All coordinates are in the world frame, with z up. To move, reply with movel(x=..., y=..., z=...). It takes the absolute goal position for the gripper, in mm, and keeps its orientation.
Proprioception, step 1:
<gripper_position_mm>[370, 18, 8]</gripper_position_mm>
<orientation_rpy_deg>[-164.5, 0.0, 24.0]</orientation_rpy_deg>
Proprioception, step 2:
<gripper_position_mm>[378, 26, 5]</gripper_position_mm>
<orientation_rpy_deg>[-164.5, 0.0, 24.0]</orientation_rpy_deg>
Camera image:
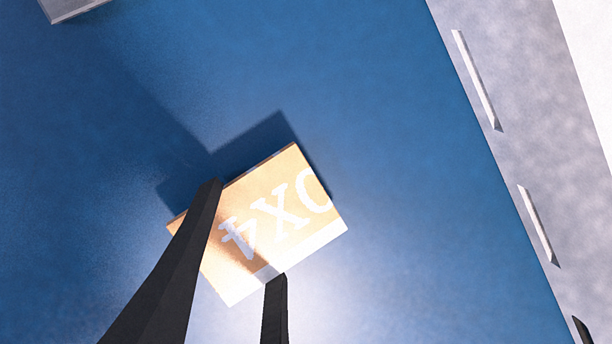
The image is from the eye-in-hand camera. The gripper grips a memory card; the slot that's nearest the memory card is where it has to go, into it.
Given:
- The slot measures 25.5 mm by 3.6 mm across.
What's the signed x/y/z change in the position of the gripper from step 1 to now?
[8, 8, -3]
